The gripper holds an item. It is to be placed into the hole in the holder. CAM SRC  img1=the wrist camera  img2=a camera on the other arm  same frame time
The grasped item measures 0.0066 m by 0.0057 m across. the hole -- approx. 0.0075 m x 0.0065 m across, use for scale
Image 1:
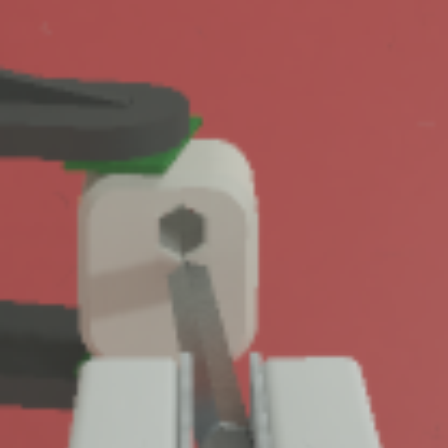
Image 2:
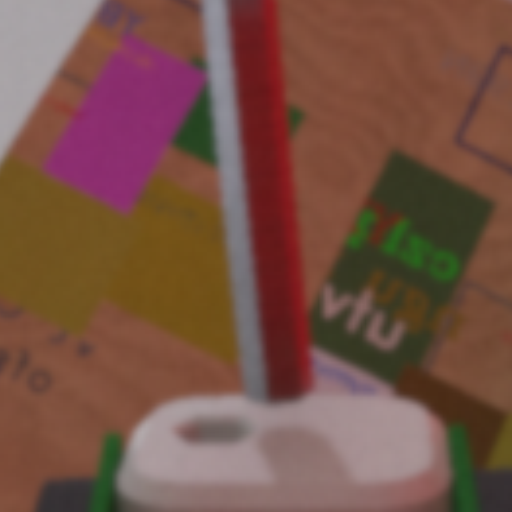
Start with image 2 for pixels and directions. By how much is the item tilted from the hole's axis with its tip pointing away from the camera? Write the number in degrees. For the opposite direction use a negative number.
-5

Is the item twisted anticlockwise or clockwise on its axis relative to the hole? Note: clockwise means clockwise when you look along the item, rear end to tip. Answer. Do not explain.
Anticlockwise

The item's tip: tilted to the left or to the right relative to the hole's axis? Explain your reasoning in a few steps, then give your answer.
Tip at (280, 397)
30 mm back along its center line: (246, 75)
If it were straight, that would be at (274, 76)
The difference has a component of 27.6 px to the left
At about 11.32 px/mm, that's 27.6 / 11.32 = 2.4 mm
Its rear end leans asin(2.4 / 30) = 5° that way, so its tip points to the right
Answer: Right
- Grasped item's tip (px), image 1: (189, 282)
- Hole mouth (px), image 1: (181, 232)
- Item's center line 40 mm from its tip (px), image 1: (217, 411)
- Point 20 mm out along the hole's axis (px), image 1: (181, 296)
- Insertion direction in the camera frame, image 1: [-0.02, -0.25, 0.97]
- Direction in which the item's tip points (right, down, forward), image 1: [-0.09, -0.16, 0.98]
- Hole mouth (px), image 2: (215, 428)
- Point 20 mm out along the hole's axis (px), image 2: (207, 219)
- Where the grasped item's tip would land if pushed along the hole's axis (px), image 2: (281, 424)
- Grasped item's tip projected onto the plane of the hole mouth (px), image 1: (189, 273)

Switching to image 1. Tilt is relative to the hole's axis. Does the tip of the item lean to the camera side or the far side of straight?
It leans to the far side, by 5°.

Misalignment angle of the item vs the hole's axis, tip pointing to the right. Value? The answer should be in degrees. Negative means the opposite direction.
-4
